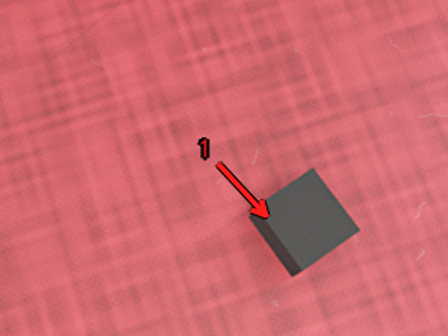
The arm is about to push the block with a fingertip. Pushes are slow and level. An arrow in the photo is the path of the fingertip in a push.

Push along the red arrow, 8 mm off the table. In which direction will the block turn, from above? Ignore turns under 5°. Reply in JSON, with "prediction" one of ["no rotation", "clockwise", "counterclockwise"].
{"prediction": "counterclockwise"}
